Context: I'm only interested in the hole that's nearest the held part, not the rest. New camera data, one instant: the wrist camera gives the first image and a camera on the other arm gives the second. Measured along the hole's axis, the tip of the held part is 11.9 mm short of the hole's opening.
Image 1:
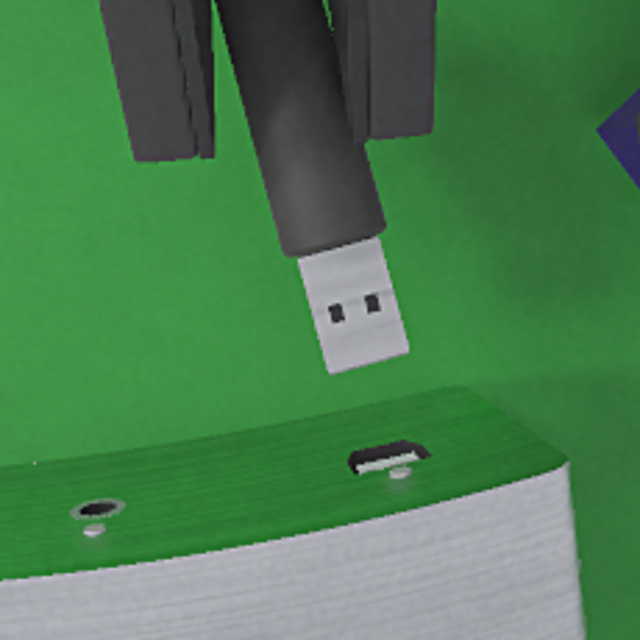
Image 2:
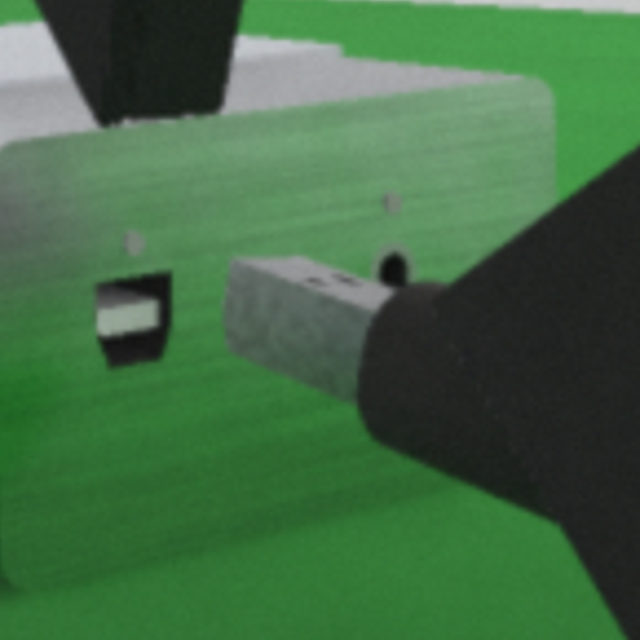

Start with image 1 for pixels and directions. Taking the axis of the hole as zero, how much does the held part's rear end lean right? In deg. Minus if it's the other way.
-6
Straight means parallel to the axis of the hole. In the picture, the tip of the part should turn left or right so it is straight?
left
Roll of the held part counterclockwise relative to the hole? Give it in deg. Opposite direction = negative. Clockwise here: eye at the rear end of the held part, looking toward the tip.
-8
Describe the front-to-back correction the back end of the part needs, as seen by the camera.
Leaning toward the camera
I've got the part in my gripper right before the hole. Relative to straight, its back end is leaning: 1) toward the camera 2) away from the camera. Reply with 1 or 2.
2
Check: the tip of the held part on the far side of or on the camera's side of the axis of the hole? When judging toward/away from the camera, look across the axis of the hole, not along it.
camera's side
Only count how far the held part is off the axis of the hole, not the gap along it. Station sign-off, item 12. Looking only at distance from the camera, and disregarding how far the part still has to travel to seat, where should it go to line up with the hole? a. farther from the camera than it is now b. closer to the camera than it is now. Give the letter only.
a
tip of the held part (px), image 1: (367, 359)
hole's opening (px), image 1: (385, 455)
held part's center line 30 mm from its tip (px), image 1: (288, 72)
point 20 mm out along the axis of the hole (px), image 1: (355, 274)
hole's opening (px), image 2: (134, 320)
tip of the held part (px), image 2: (256, 302)
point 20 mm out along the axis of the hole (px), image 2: (339, 389)
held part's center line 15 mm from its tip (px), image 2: (445, 377)
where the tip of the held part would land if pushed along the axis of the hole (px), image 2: (142, 269)
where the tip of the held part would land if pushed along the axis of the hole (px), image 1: (385, 469)
